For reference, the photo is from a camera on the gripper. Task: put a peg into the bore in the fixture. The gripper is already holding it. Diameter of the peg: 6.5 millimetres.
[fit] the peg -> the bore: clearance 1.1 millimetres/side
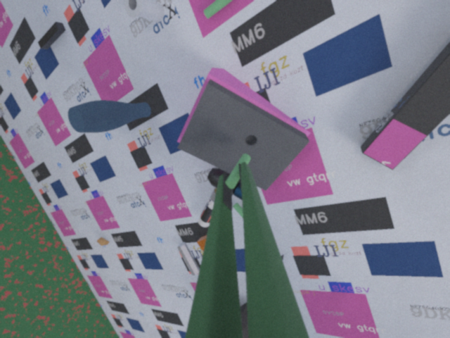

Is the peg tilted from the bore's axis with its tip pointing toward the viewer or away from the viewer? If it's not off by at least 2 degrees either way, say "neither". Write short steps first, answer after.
Tip at [246, 157]
20 mm back along its center line: [235, 175]
If it were straight, that would be at [246, 174]
The difference has a component of 2.6 px away from the viewer
At about 1.25 px/mm, that's 2.6 / 1.25 = 2.1 mm
Its rear end leans asin(2.1 / 20) = 6° that way, so its tip points toward the viewer
Answer: toward

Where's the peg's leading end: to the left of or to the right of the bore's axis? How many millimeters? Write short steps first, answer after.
Tip at [246, 157], bore at [251, 140]
Gap along the axis ≈ 18.5 mm
Pushed straight in, it lands at [246, 144]
Its miss has a component of 4.9 px to the left
Scale that way ≈ 1.3 px/mm
Offset = 4.9 / 1.3 = 3.8 mm
Answer: 3.8 mm left

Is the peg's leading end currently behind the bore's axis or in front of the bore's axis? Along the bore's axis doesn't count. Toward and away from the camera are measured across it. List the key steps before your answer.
Tip at [246, 157], bore at [251, 140]
Gap along the axis ≈ 18.5 mm
Pushed straight in, it lands at [246, 144]
Its miss has a component of 4.1 px away from the viewer
Scale that way ≈ 1.15 px/mm
Offset = 4.1 / 1.15 = 3.6 mm
Answer: behind

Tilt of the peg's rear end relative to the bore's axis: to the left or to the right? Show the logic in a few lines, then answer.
Tip at [246, 157]
20 mm back along its center line: [235, 175]
If it were straight, that would be at [246, 174]
The difference has a component of 11.2 px to the left
At about 1.56 px/mm, that's 11.2 / 1.56 = 7.2 mm
Its rear end leans asin(7.2 / 20) = 21° that way, so its tip points to the right
Answer: left
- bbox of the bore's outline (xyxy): [245, 135, 256, 145]
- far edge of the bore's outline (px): [251, 145]
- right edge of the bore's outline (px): [256, 140]
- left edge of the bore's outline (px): [245, 140]
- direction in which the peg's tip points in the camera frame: [0.42, -0.63, 0.65]
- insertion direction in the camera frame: [0.08, -0.58, 0.81]
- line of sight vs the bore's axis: 28 degrees
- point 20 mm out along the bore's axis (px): [251, 154]
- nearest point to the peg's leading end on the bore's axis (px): [251, 153]
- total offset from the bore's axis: 5.2 mm
